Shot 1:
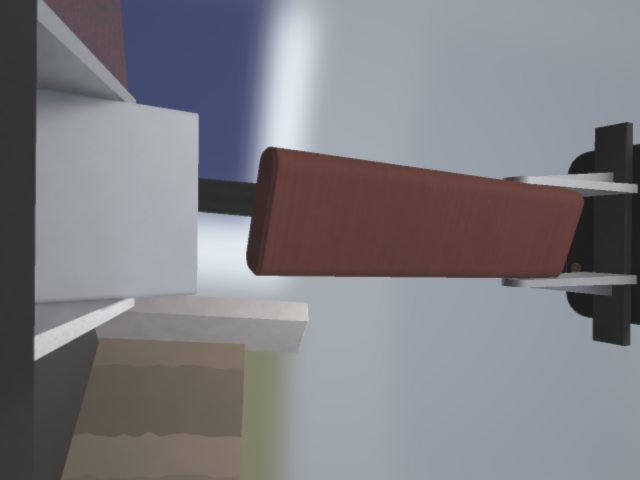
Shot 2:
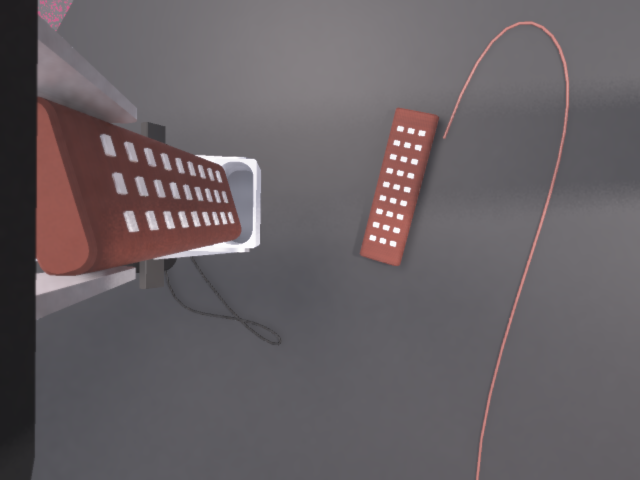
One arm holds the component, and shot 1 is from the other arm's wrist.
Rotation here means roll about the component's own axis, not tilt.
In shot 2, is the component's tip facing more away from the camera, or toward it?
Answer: Away
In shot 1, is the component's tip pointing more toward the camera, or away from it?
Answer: Toward
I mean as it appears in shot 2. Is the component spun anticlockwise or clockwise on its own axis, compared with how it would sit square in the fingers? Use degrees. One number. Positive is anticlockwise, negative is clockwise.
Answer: 17
